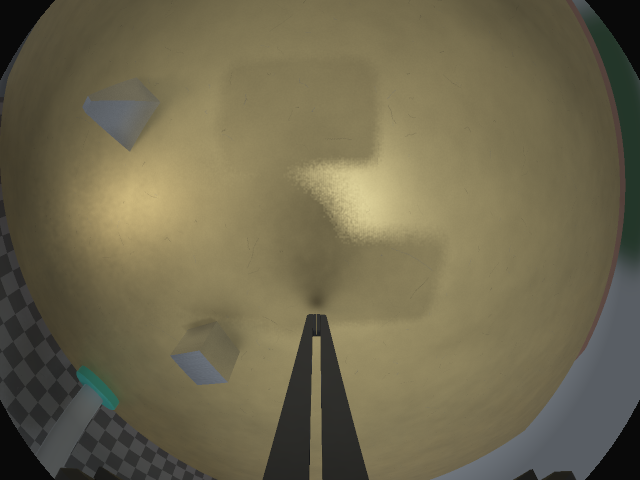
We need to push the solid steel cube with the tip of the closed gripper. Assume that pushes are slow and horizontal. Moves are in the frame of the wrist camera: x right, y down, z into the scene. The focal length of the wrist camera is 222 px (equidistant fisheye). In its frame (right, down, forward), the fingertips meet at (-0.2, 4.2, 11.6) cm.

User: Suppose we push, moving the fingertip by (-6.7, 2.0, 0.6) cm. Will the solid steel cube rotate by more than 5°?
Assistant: Yes

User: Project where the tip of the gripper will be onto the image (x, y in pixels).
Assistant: (211, 336)

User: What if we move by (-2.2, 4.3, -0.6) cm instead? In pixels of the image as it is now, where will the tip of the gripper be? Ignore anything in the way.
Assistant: (279, 384)

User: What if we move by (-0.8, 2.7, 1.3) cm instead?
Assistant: (304, 348)
